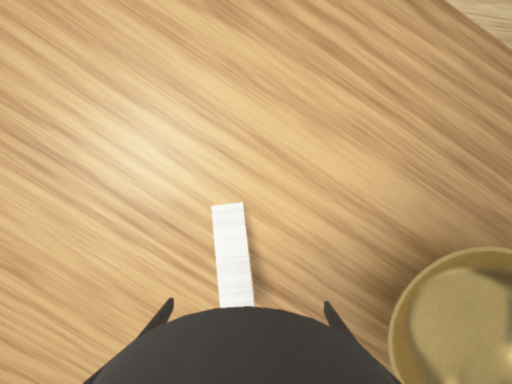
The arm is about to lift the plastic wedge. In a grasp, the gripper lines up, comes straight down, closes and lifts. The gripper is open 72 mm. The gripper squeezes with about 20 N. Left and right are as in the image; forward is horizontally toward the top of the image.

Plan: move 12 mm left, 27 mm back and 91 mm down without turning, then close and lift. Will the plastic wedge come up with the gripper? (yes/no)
yes

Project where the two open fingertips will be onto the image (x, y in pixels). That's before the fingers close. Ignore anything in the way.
(190, 280) and (280, 282)
